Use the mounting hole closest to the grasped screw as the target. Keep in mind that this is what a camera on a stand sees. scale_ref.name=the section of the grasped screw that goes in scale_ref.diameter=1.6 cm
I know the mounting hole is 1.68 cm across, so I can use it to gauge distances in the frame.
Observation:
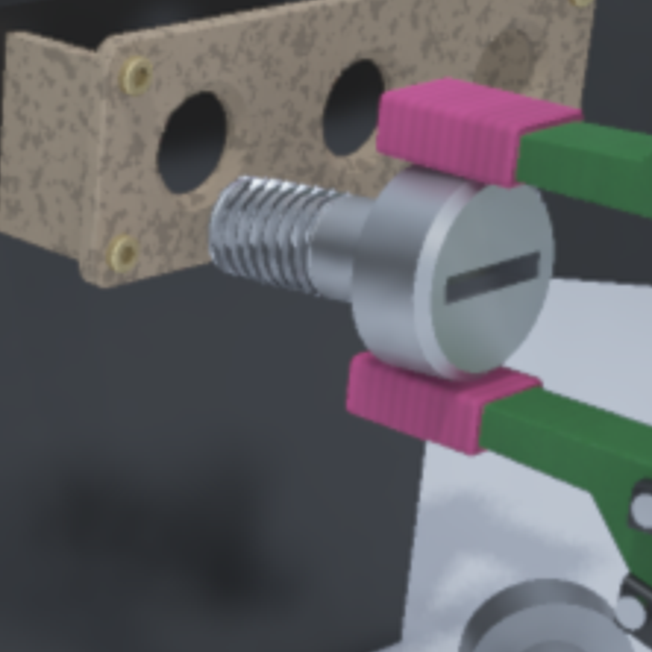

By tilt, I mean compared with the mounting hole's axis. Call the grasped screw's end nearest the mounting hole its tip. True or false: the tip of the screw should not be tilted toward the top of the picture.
False

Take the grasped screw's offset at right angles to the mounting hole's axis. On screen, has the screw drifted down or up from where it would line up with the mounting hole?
Down

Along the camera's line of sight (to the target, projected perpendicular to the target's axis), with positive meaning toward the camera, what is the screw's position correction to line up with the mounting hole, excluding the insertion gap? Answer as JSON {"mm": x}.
{"mm": 4.4}

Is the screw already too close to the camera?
No

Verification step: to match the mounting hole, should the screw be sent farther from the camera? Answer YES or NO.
NO
